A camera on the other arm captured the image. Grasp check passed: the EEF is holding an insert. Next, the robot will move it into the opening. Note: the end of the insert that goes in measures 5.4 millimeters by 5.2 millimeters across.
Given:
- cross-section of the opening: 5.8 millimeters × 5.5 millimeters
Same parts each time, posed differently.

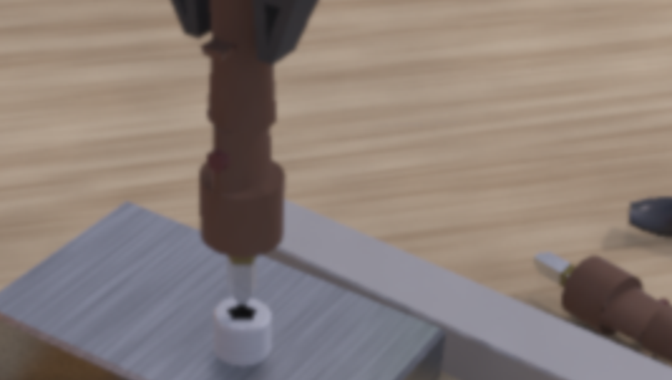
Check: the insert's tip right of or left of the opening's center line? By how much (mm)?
0.0 mm
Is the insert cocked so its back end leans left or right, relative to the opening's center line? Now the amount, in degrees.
0°
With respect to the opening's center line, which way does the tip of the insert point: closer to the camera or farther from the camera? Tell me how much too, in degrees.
0°
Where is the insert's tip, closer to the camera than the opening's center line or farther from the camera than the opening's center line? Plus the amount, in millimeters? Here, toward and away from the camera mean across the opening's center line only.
0.0 mm
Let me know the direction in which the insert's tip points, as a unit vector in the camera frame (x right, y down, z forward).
[-0.09, 0.70, 0.71]

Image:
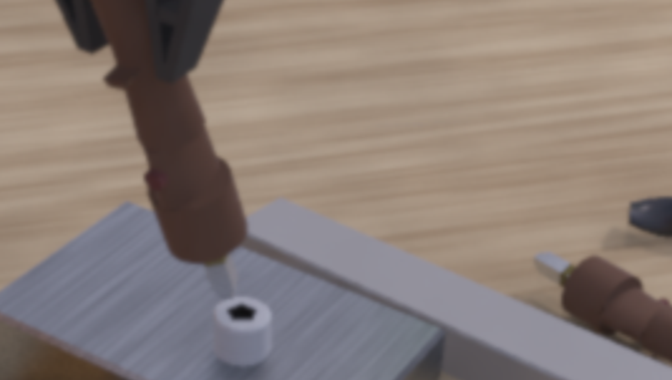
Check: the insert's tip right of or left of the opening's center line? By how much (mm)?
Left, 2.5 mm
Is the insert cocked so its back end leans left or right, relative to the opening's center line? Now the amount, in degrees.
Left, 14°
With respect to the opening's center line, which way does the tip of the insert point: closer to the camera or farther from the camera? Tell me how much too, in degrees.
Farther, 7°
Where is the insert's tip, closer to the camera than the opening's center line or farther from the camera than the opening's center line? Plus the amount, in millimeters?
Farther, 1.5 mm
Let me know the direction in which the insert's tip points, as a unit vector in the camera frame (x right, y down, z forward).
[0.14, 0.59, 0.79]
